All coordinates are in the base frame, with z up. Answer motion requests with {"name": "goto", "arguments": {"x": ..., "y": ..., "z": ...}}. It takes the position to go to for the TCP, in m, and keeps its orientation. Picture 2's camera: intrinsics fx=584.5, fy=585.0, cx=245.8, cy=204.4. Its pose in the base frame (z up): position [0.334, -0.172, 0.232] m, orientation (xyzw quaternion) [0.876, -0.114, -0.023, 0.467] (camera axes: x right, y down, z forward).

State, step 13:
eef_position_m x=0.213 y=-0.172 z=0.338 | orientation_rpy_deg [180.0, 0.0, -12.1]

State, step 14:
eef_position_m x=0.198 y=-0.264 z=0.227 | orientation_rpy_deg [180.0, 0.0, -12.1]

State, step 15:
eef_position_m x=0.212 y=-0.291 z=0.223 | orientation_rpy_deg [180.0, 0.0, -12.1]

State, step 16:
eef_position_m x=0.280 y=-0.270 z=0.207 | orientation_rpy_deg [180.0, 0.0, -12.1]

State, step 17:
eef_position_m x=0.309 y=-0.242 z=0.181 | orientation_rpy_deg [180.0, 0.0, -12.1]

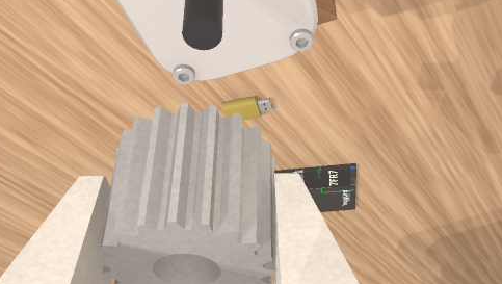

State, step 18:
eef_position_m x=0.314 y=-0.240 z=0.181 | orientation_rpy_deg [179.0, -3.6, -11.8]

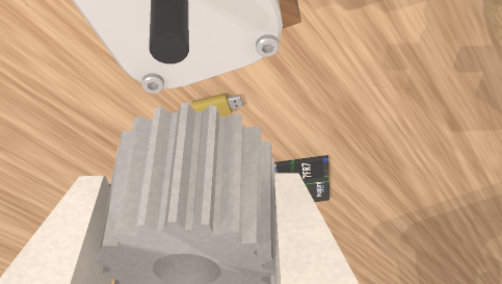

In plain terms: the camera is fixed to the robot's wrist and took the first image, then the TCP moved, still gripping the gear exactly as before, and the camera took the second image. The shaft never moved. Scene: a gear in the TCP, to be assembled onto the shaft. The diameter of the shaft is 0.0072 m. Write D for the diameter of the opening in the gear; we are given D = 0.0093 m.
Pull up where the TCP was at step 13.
x=0.213 y=-0.172 z=0.338

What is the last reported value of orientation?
[179.0, -3.6, -11.8]

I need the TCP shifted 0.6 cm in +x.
{"name": "goto", "arguments": {"x": 0.320, "y": -0.240, "z": 0.181}}
